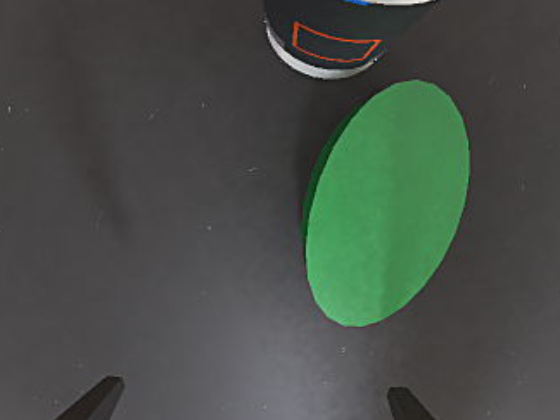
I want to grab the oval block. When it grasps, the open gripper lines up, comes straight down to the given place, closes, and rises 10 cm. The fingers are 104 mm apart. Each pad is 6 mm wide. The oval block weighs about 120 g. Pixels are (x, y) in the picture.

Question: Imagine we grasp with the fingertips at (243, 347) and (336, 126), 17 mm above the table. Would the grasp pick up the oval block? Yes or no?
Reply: No
